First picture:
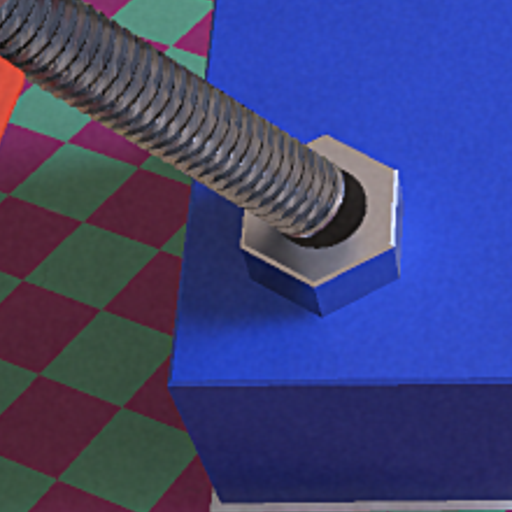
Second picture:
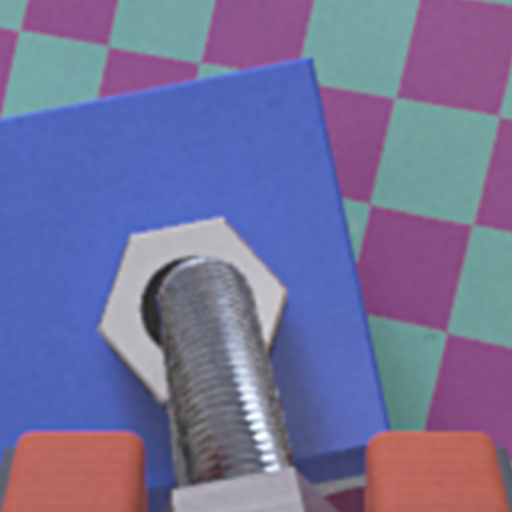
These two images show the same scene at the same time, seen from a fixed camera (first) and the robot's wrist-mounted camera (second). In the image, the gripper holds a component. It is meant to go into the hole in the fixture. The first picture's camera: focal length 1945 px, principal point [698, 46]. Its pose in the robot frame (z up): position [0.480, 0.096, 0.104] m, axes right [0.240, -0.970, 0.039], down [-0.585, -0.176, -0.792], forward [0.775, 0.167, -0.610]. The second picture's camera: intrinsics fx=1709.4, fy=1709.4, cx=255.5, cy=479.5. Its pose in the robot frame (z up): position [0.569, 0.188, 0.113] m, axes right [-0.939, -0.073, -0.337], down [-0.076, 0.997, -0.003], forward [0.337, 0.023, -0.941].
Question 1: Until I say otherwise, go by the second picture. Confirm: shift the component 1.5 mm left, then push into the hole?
No. Swing the component's tail end 5° left and 33° up in the image, pivoting on its leading end. Then make that move, and guide it straight in.
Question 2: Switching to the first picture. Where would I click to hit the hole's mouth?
[320, 206]
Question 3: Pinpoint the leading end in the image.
[313, 200]
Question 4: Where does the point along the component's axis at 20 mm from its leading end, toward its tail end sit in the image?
[193, 126]
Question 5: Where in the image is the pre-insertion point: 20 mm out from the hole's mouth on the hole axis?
[299, 122]
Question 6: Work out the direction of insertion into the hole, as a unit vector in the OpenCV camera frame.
[-0.05, 0.53, 0.84]
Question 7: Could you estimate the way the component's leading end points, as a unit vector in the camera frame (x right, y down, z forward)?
[0.50, 0.46, 0.73]
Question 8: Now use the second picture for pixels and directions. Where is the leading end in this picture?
[205, 299]
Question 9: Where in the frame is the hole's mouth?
[192, 308]
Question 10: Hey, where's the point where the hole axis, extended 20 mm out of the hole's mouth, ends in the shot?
[184, 270]
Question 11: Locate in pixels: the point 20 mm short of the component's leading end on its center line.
[220, 384]
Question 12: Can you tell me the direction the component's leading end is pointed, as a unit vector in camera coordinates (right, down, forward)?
[-0.09, -0.48, 0.87]
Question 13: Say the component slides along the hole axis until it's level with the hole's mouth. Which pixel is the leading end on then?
[206, 307]
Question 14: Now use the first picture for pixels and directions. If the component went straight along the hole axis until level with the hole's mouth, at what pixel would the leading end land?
[317, 218]
